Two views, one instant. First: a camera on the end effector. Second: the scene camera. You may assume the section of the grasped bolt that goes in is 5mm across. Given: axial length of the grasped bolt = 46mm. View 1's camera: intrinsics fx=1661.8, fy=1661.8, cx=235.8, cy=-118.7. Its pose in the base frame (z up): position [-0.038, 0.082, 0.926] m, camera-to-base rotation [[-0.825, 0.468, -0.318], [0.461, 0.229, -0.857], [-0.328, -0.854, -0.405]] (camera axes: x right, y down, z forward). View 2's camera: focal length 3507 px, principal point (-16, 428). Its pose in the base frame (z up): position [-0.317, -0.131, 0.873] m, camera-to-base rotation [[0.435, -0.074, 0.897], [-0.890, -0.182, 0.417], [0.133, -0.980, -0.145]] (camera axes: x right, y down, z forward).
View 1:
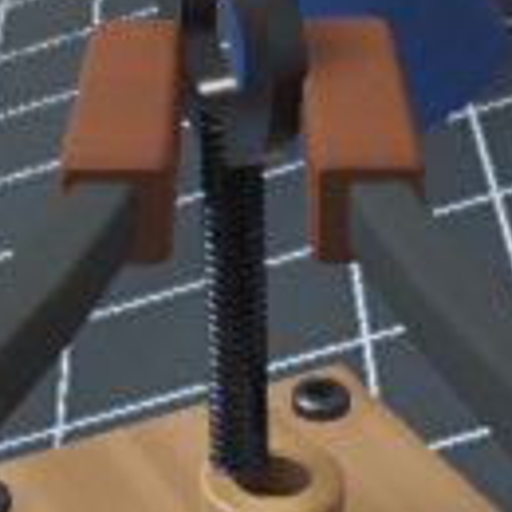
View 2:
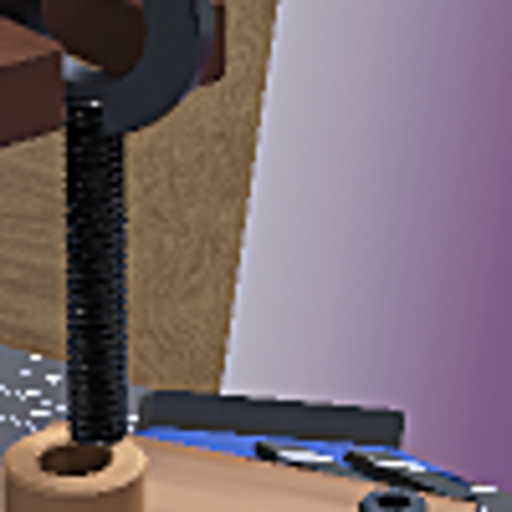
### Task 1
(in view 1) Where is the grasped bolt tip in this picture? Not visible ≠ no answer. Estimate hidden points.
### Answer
(239, 461)
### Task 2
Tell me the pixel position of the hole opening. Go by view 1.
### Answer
(272, 473)
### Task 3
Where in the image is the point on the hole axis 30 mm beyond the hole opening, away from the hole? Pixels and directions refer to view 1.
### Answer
(272, 125)
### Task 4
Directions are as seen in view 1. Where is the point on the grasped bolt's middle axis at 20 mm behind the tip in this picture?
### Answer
(234, 233)
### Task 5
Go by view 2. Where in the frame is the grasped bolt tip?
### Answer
(98, 434)
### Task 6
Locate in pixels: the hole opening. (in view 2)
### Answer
(73, 457)
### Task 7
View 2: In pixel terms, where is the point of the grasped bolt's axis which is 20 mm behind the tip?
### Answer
(95, 208)
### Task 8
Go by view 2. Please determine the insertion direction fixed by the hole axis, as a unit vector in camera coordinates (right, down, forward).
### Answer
[0.03, 0.89, 0.46]
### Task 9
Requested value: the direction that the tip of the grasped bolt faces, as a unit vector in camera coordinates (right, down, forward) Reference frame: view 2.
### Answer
[0.03, 0.89, 0.45]
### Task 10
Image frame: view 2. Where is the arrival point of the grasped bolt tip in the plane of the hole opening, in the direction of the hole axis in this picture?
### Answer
(98, 447)
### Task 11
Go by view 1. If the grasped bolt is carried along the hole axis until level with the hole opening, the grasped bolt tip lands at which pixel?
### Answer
(239, 474)
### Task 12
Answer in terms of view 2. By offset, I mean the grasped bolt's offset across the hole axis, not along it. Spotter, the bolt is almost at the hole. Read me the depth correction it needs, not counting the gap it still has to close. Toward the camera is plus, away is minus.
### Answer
+2 mm
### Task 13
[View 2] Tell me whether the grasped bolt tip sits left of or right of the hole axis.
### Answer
Right
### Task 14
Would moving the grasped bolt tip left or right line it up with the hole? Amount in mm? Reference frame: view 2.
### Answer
2 mm left
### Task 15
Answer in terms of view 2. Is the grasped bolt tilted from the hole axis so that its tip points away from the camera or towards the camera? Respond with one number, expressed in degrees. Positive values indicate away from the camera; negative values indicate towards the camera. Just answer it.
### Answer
-1
